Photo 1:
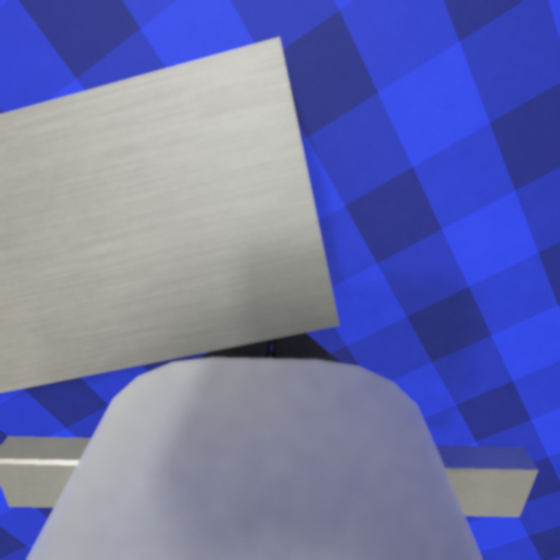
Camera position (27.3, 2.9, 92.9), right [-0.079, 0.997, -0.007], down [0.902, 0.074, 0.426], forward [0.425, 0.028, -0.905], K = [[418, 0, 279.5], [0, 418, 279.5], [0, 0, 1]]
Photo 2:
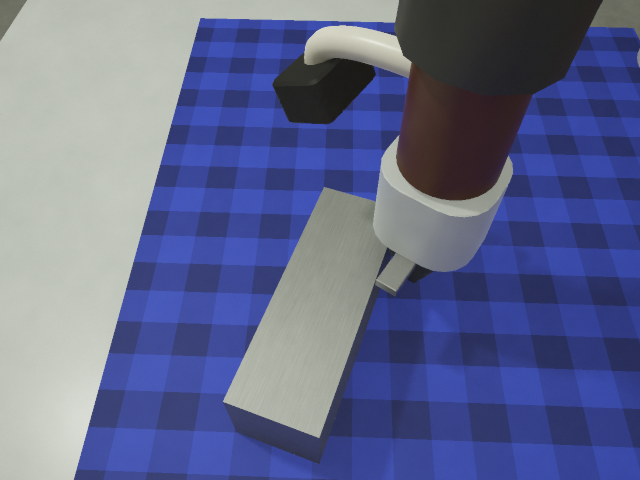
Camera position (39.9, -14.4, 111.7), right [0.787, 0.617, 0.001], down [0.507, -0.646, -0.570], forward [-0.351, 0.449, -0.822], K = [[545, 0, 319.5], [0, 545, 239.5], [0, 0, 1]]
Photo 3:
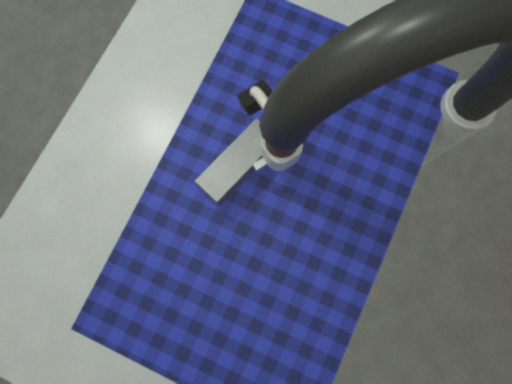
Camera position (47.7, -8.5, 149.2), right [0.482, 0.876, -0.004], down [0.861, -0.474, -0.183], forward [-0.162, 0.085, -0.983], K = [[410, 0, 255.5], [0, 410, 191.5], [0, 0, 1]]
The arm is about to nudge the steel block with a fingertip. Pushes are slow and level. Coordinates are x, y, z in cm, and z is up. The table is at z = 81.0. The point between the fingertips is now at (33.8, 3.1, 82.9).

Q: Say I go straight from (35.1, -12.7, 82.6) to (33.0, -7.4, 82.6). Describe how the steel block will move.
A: It slides along with almost no turn.
